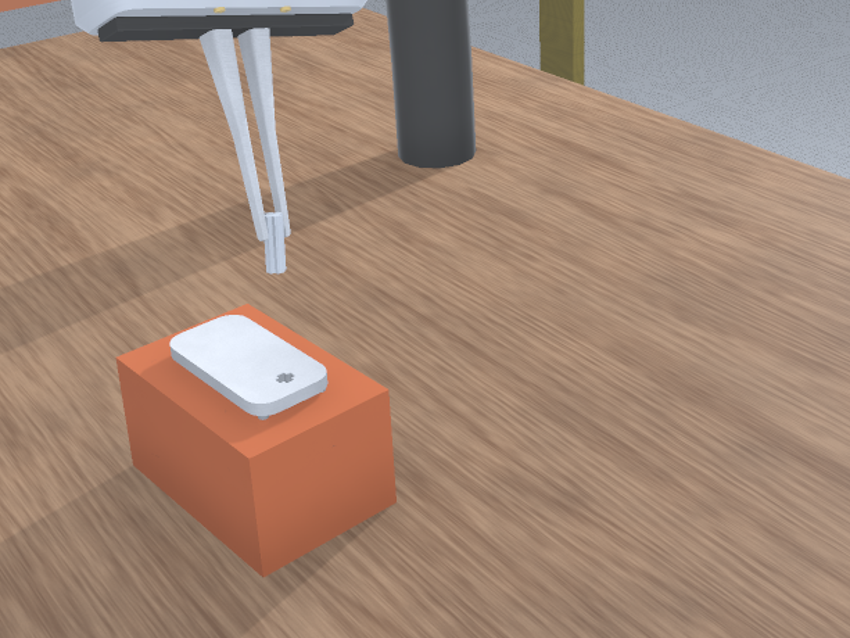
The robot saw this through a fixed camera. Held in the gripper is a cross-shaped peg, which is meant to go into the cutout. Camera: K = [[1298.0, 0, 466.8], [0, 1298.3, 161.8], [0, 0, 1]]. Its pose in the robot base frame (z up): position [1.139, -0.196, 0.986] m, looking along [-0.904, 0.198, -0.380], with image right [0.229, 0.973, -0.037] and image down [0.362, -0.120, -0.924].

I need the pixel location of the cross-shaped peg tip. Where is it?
(276, 270)
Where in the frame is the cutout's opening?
(285, 377)
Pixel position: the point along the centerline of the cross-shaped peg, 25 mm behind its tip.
(272, 216)
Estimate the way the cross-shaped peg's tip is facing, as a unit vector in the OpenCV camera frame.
[0.02, 0.97, 0.24]
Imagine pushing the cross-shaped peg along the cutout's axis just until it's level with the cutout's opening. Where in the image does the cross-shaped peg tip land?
(287, 376)
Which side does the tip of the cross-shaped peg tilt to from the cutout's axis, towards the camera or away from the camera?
Towards
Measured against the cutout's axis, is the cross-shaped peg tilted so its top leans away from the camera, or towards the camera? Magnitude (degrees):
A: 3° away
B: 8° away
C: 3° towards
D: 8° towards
B
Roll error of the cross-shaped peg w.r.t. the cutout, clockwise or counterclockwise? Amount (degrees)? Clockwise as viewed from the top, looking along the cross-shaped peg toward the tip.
Can't tell exactly from this view: probably between 4° clockwise and 32° counterclockwise. A closer look or another angle would help.
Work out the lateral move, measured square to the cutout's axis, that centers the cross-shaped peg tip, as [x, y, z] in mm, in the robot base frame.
[0.5, -1.1, 0.0]
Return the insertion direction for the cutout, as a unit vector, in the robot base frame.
[0.00, 0.00, -1.00]
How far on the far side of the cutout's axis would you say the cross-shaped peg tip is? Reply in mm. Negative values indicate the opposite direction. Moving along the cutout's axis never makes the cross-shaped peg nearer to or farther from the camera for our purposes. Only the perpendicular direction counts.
0.6
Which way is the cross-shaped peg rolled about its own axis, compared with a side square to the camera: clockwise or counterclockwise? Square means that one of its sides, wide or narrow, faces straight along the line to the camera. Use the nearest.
Counterclockwise
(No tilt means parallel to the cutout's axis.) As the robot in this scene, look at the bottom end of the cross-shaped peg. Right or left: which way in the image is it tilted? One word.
left
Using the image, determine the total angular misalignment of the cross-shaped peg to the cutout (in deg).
9°
